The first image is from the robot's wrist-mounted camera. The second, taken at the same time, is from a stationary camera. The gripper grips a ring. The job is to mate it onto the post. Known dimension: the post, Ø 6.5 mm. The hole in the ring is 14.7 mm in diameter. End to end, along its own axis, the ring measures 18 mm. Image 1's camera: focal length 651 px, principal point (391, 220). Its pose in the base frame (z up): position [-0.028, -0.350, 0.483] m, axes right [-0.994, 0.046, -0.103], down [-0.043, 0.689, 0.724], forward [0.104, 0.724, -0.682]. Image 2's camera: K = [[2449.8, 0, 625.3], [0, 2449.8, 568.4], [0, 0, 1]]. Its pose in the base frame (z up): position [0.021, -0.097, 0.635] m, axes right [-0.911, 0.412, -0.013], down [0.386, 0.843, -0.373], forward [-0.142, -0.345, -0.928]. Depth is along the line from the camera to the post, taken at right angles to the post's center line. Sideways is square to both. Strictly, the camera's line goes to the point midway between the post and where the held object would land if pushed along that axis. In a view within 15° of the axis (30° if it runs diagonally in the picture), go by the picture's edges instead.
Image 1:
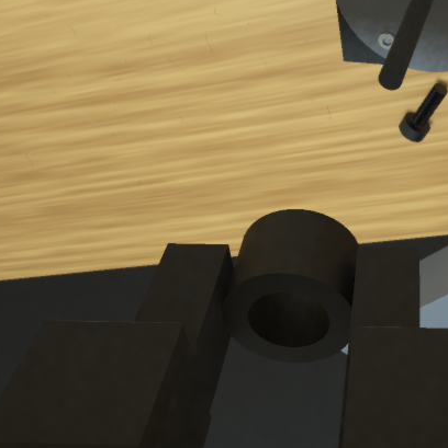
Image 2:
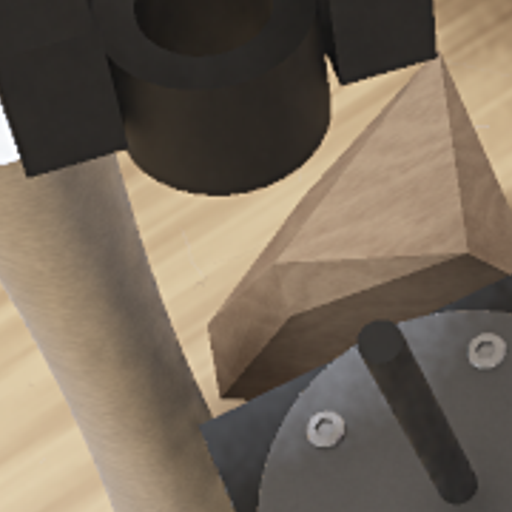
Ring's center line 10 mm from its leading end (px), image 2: (213, 52)
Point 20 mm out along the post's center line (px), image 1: (371, 126)

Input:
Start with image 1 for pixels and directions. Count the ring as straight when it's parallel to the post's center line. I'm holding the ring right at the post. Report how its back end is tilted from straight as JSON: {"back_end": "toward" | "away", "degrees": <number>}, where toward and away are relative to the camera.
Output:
{"back_end": "toward", "degrees": 11}

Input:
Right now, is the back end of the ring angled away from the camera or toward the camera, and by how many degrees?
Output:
Toward the camera, 11 degrees
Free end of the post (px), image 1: (390, 79)
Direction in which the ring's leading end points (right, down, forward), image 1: [0.03, -0.64, 0.77]
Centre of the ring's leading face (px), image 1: (301, 254)

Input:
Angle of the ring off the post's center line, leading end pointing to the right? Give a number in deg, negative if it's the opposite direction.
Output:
-8

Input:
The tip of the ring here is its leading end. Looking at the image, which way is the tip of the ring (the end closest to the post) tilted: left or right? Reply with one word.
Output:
left
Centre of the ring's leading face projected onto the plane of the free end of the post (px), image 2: (355, 344)
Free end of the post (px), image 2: (379, 341)
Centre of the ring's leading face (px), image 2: (225, 113)
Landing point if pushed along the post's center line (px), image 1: (378, 75)
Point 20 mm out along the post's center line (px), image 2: (345, 277)

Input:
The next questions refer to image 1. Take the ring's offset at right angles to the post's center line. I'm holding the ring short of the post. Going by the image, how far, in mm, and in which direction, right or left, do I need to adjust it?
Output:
3 mm, right

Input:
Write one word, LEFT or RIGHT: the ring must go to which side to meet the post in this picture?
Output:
RIGHT

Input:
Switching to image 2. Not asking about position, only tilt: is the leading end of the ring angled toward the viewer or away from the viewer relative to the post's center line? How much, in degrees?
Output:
6° toward

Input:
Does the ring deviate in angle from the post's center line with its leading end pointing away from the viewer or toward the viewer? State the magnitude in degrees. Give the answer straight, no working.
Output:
6° toward
